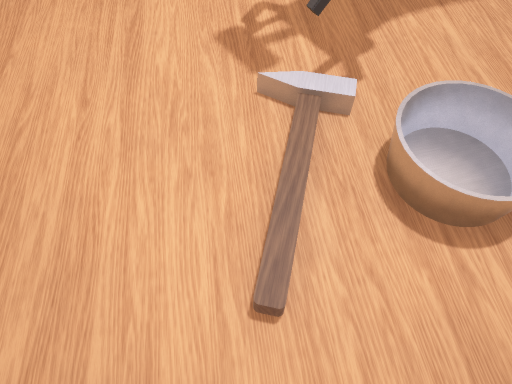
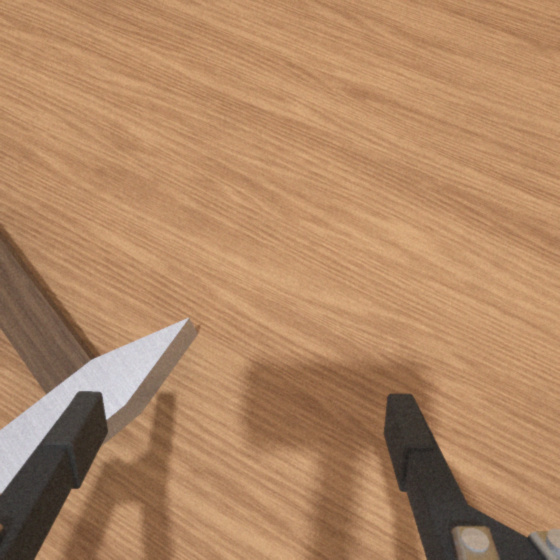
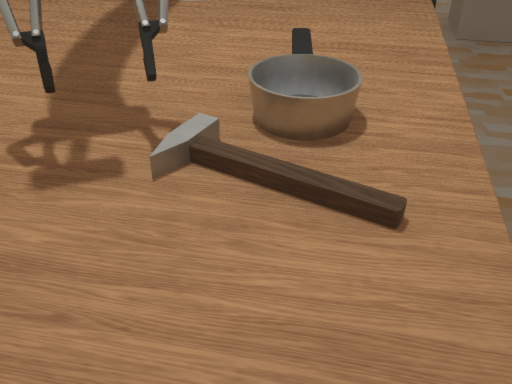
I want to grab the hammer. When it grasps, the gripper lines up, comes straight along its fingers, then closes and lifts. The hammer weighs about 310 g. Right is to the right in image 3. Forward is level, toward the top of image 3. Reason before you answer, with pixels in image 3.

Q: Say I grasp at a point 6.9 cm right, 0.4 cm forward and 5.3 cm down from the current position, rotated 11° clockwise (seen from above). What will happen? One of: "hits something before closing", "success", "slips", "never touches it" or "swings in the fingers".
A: Open fingertips: [147, 140] and [232, 136]
Their height above the table: 1.9 cm
Way in: clear.
The fingers overlap it by 1.1 cm from their tips.
They meet a corner or a slope.
That's too steep for friction to hold.
Answer: slips
